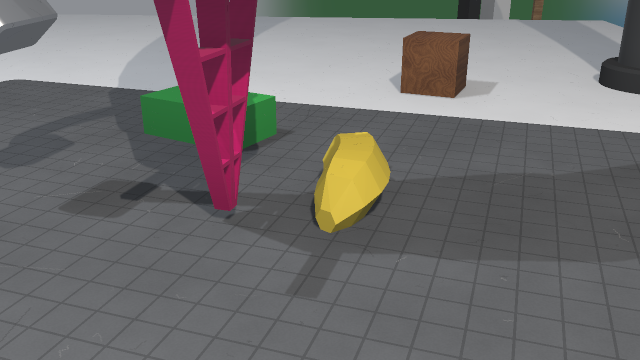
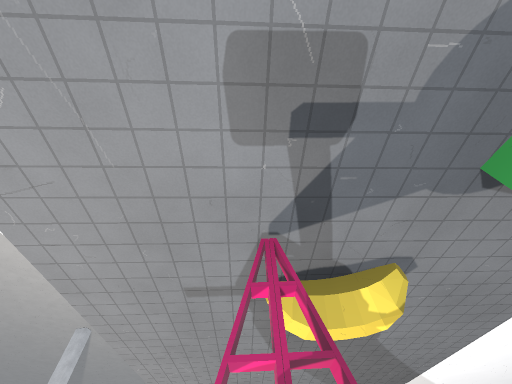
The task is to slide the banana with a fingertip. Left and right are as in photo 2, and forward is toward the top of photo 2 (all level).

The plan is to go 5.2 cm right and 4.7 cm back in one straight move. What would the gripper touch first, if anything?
The banana
